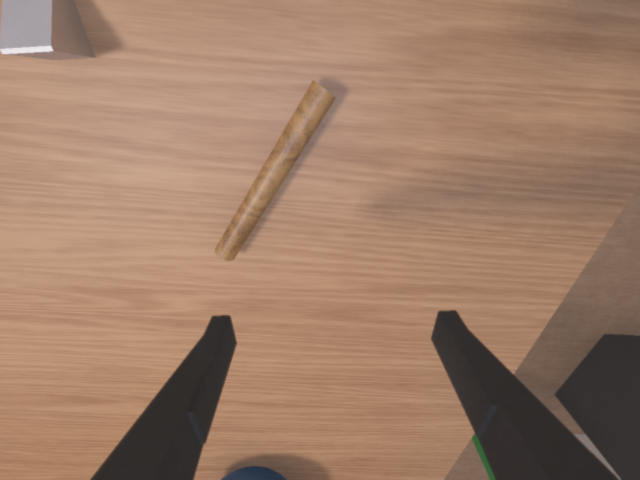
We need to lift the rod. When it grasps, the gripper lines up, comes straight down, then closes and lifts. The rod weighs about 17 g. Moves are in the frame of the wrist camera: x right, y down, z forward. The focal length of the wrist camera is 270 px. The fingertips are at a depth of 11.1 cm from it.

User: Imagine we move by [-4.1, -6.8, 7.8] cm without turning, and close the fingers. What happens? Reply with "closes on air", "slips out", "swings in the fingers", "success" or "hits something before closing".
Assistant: success
